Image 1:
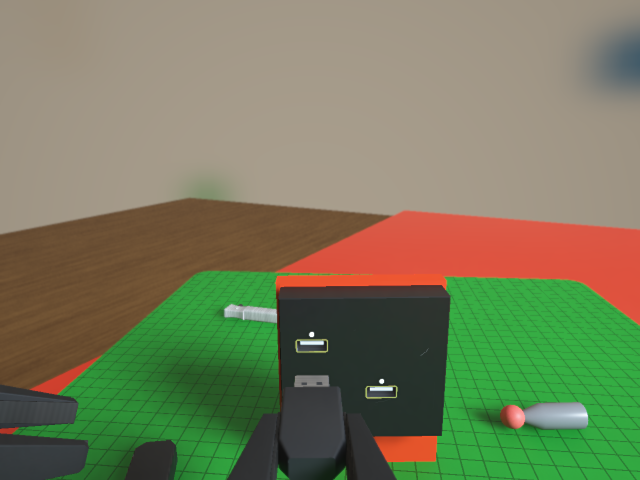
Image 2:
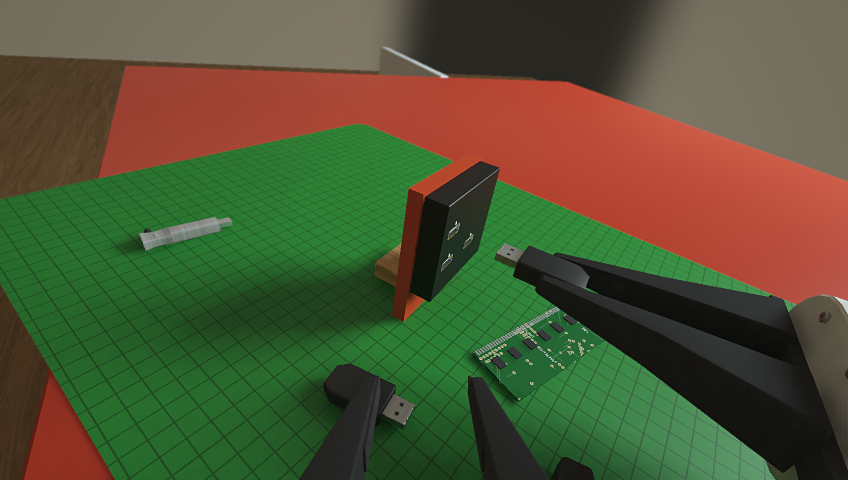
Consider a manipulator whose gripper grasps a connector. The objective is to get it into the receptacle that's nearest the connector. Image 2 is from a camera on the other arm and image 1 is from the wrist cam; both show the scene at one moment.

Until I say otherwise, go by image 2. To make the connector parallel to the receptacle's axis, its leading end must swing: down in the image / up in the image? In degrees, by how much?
0°
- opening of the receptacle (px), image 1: [311, 345]
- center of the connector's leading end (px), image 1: [311, 380]
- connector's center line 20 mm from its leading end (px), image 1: [311, 414]
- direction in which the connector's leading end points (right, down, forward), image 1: [0.00, -0.24, 0.97]
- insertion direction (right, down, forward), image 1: [0.00, -0.25, 0.97]
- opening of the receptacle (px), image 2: [453, 231]
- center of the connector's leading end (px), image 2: [499, 251]
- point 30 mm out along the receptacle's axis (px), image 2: [504, 253]
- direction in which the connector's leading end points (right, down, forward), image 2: [-0.85, -0.39, 0.36]
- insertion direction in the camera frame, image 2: [-0.85, -0.39, 0.36]
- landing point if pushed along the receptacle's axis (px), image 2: [453, 231]
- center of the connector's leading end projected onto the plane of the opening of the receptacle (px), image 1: [311, 346]
